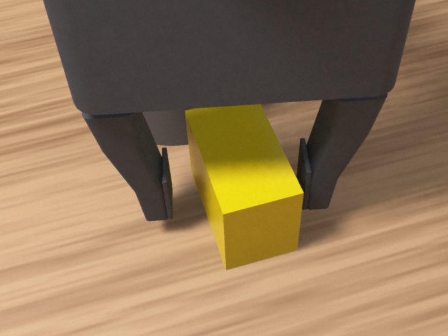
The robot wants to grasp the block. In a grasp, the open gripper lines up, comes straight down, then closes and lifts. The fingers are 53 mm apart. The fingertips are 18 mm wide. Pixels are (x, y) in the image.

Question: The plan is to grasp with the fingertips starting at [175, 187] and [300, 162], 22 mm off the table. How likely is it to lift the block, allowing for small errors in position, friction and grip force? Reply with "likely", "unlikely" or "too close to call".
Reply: likely
